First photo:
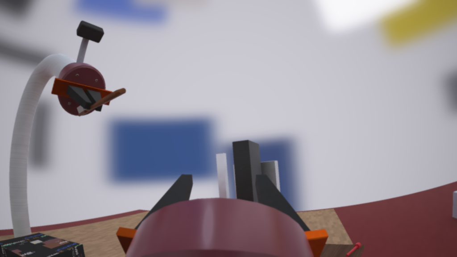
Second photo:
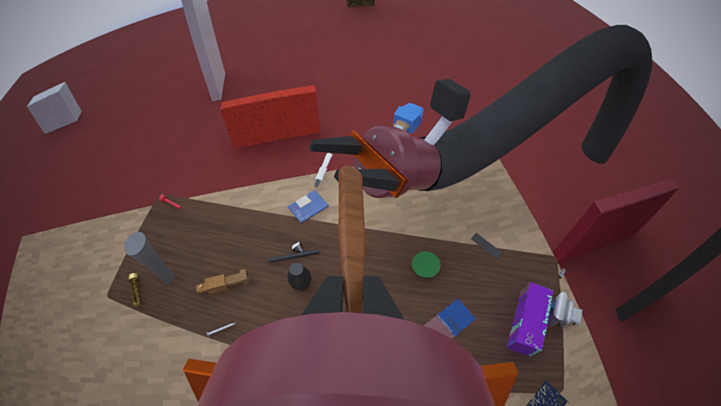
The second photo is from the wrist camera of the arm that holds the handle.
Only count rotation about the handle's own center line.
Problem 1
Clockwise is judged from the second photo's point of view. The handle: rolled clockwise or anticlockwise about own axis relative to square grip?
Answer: clockwise
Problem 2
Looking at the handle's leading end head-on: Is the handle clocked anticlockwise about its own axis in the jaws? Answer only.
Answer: yes
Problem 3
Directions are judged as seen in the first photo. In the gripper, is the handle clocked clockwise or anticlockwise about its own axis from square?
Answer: anticlockwise
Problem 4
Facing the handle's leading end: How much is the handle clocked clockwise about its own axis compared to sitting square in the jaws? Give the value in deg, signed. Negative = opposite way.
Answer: -28.7
